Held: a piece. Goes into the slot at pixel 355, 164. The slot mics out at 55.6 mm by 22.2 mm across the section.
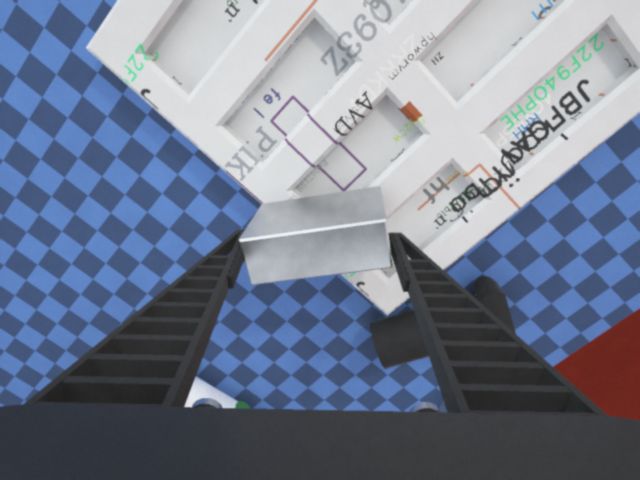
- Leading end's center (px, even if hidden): (323, 214)
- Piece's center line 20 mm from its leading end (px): (320, 231)
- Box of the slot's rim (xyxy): [291, 94, 424, 225]
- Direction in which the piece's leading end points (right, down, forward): [0.08, -0.38, 0.92]
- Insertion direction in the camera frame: [0.04, -0.40, 0.92]
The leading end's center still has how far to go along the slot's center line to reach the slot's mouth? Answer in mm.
Unclear from nearly end-on: probably 0 to 9 mm. A look from the side would help.
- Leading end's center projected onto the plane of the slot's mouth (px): (324, 213)
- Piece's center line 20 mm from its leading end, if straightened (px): (322, 231)
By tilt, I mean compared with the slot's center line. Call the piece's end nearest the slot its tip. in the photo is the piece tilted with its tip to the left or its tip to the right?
right
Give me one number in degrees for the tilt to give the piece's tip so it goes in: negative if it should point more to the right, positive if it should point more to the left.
+2°
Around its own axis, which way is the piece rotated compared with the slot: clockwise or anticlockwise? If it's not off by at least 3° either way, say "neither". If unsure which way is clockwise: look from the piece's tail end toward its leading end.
Clockwise
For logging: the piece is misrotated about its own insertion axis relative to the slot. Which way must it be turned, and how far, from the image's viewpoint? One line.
counterclockwise 36 degrees
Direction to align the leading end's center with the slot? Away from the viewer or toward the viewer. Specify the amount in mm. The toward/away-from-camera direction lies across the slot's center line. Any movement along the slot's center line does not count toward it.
21.7 mm toward
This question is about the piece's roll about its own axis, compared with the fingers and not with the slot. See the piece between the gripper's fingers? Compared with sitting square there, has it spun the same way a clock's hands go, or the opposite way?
It has spun the opposite way to a clock's hands, by 11°.
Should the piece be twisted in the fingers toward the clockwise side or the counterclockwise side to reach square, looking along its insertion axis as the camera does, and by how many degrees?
the clockwise side, 11 degrees
